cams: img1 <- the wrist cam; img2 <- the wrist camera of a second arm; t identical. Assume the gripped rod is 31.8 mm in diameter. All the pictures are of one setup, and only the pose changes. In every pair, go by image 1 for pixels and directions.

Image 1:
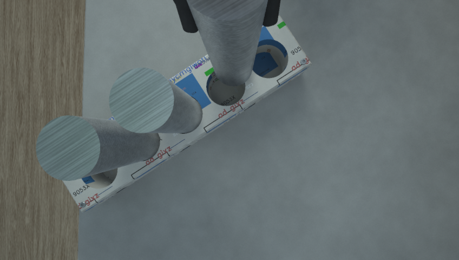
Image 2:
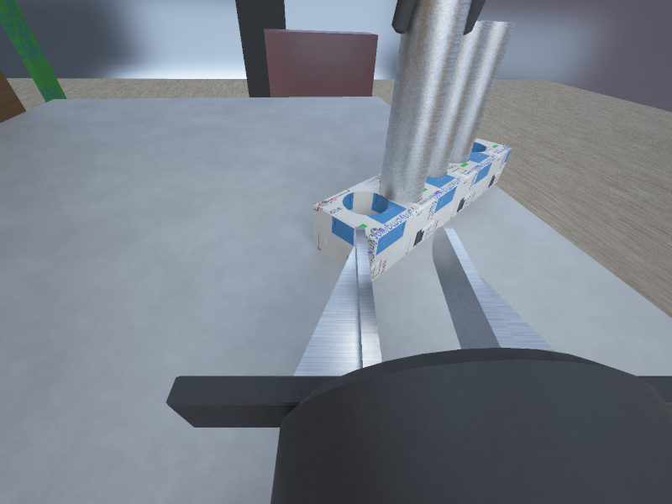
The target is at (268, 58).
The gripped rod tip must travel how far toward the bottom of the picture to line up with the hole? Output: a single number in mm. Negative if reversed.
-7.5

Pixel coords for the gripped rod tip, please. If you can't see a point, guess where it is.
(233, 67)

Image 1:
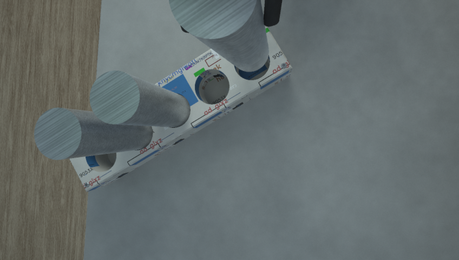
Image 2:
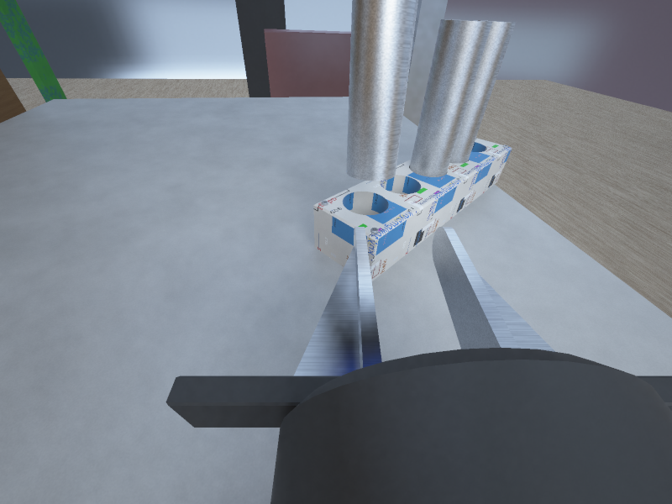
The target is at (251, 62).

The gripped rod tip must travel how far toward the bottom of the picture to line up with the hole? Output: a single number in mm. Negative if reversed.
+2.4

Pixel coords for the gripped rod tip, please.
(249, 52)

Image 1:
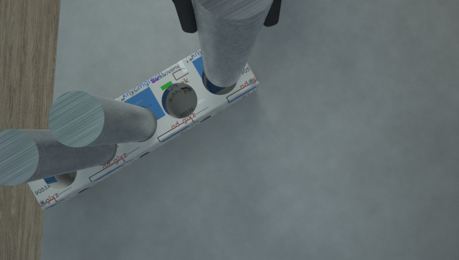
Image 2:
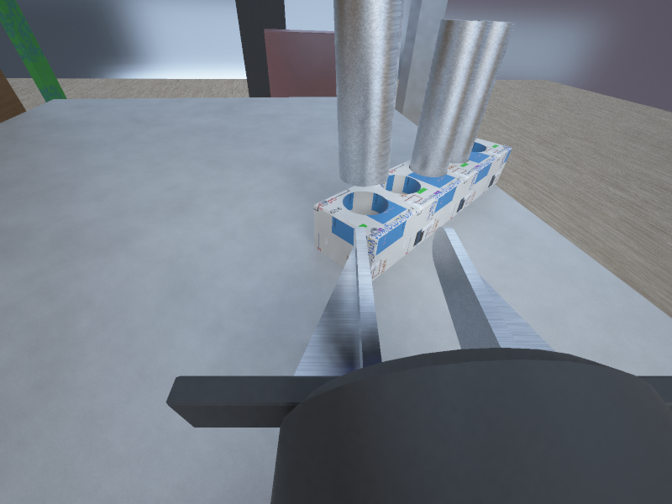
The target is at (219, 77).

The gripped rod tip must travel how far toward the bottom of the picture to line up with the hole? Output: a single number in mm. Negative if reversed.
+2.9

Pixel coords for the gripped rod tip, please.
(223, 68)
